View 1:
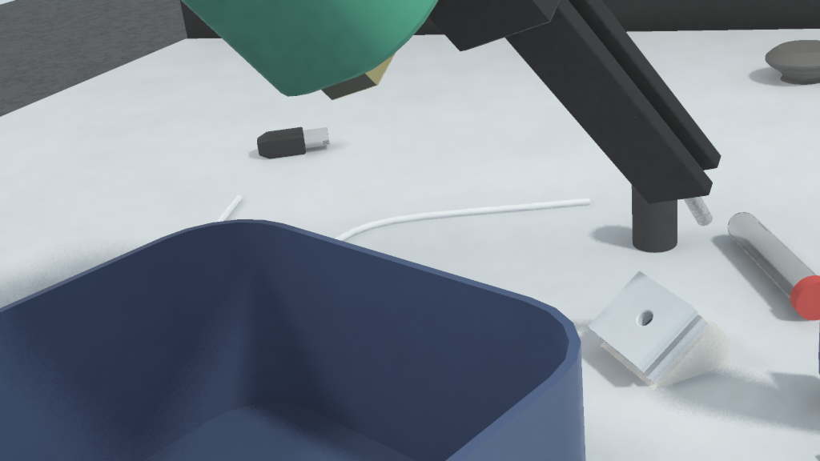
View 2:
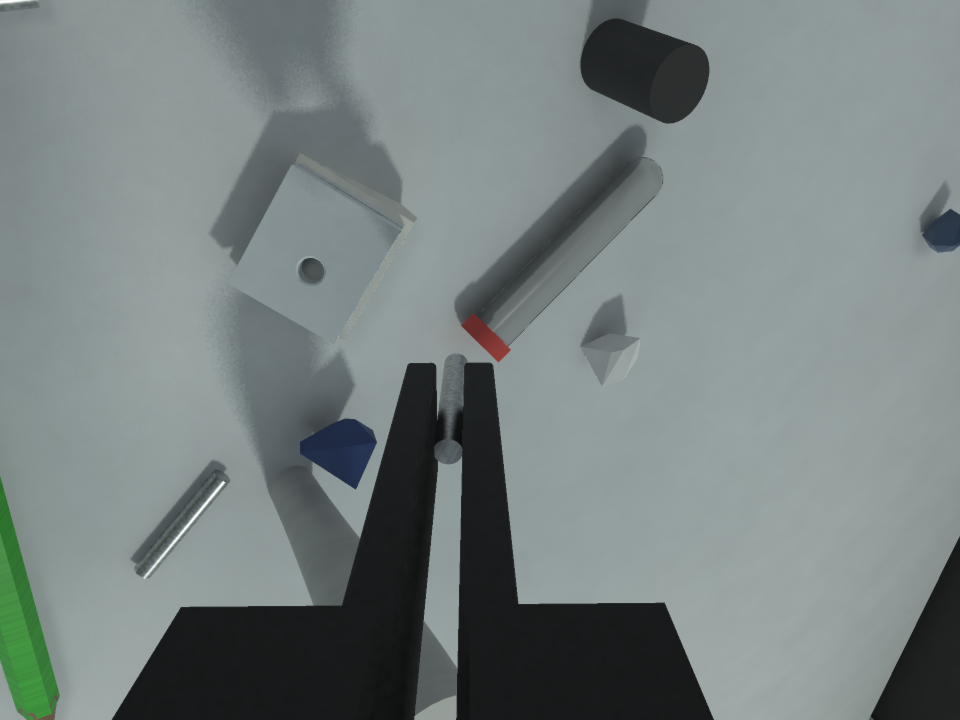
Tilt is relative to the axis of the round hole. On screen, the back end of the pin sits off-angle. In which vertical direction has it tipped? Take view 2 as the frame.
Down
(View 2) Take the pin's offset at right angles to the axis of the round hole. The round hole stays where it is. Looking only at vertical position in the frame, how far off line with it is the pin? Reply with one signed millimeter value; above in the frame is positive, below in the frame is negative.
-19 mm
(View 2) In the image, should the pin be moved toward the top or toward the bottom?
Top
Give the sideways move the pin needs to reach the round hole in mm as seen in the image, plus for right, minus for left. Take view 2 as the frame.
-32 mm
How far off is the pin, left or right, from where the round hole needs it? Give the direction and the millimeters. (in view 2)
32 mm right
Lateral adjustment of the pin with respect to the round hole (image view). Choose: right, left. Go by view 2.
Left
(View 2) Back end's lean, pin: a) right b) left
b
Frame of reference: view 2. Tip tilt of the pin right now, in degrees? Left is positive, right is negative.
-1.5°
